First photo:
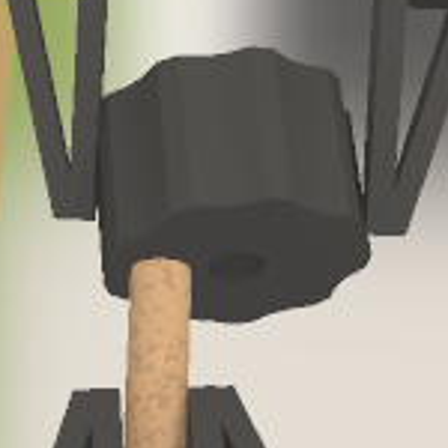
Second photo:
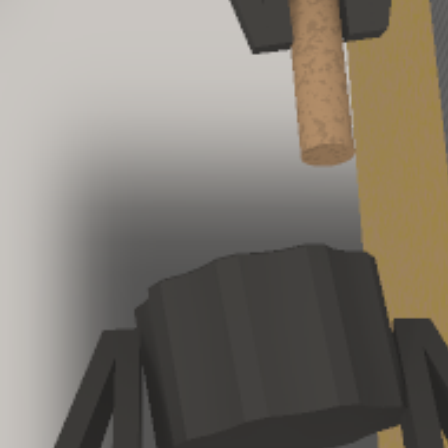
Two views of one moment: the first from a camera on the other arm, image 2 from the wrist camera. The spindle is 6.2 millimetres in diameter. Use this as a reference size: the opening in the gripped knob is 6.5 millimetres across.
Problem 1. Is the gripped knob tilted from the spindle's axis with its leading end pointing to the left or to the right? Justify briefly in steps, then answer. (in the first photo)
Leading end at (236, 266)
10 mm back along its center line: (227, 190)
If it were straight, that would be at (237, 188)
The difference has a component of 9.9 px to the left
At about 8.67 px/mm, that's 9.9 / 8.67 = 1.1 mm
Its back end leans asin(1.1 / 10) = 6° that way, so its leading end points to the right
Final answer: Right

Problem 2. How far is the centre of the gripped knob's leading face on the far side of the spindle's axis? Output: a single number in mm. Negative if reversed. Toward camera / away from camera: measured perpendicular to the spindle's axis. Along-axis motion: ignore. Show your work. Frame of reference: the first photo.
The first photo: leading end at (236, 266), spindle at (161, 271)
The second photo: leading end at (255, 287), spindle at (327, 155)
Let g be the gap along the axis, d the offset away from the first photo's camera, and s the offset to the right in the first photo
s ≈ 8.0 mm
In the first photo it looks 0.9 mm out along the axis: 0.91 g - 0.42 d + 0.01 s = 0.9
In the second photo it looks 15.4 mm out along the axis: 0.91 g + 0.42 d - 0.06 s = 15.4
Solving: g = 9.2 mm, d = 17.9 mm
Final answer: 17.9

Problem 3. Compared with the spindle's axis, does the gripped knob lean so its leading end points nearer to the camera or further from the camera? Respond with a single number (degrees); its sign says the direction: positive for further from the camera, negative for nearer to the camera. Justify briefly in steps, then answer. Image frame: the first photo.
Leading end at (236, 266)
10 mm back along its center line: (227, 190)
If it were straight, that would be at (237, 188)
The difference has a component of 1.8 px further from the camera
At about 4.06 px/mm, that's 1.8 / 4.06 = 0.4 mm
Its back end leans asin(0.4 / 10) = 2° that way, so its leading end points nearer to the camera
Final answer: -2

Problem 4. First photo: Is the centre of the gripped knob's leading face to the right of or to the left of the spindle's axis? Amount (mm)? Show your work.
Leading end at (236, 266), spindle at (161, 271)
Gap along the axis ≈ 9.2 mm
Pushed straight on, it lands at (235, 341)
Its miss has a component of 75.6 px to the right
Scale that way ≈ 9.41 px/mm
Offset = 75.6 / 9.41 = 8.0 mm
Final answer: 8.0 mm right
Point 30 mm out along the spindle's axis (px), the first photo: (170, 20)
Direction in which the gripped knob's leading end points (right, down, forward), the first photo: [0.06, 0.91, -0.42]
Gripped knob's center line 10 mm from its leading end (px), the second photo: (270, 364)
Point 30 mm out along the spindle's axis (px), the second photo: (353, 410)
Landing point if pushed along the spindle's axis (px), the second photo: (250, 219)
